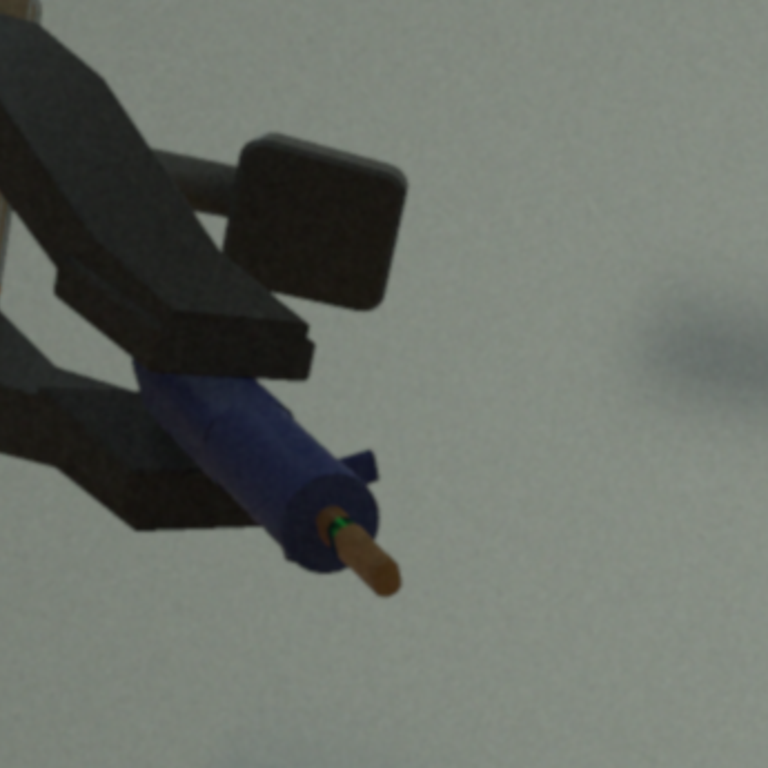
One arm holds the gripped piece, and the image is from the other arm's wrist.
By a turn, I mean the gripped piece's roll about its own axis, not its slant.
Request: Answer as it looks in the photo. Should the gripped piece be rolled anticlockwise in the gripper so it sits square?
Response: no
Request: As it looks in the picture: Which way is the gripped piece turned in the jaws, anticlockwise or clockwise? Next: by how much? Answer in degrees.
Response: 22° anticlockwise
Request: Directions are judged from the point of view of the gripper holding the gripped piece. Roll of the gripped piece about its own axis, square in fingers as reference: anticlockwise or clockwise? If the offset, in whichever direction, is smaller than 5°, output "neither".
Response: clockwise
